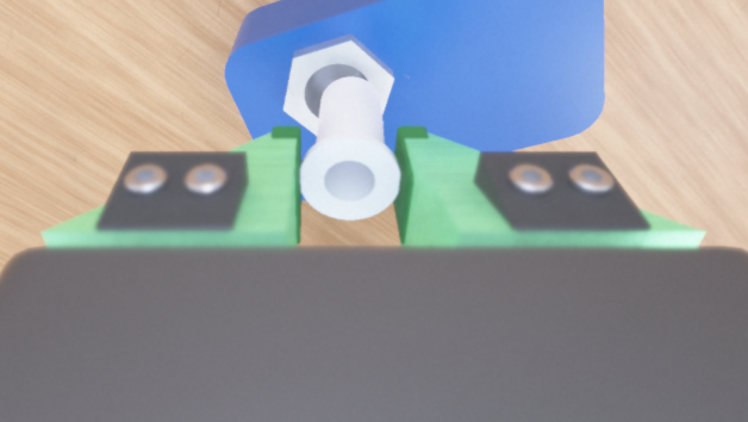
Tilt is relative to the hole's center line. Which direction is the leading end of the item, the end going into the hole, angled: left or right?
right
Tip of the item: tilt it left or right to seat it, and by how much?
Left by 2°
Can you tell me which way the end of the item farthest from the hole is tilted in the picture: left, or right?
Left
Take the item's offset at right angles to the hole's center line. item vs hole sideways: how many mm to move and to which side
3.3 mm, left
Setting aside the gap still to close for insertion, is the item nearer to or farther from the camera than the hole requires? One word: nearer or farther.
farther
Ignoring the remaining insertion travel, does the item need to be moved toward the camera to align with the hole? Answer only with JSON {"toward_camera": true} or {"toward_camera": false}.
{"toward_camera": true}
